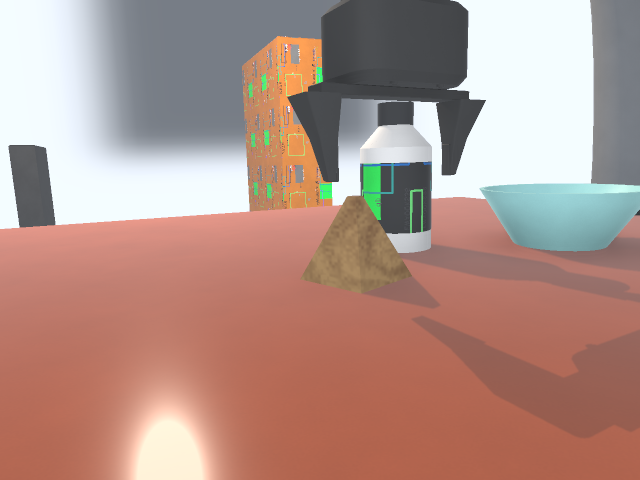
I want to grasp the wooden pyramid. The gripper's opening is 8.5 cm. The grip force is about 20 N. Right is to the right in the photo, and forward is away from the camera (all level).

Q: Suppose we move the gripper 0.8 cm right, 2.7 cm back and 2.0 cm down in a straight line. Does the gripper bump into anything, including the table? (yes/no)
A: no
